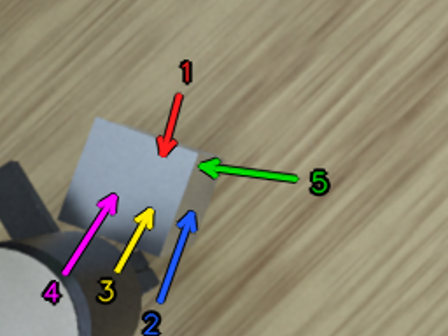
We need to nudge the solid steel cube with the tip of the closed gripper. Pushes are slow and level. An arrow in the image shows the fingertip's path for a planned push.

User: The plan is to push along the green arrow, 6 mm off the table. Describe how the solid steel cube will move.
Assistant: It slides, and turns counterclockwise by about 30° (seen from above).
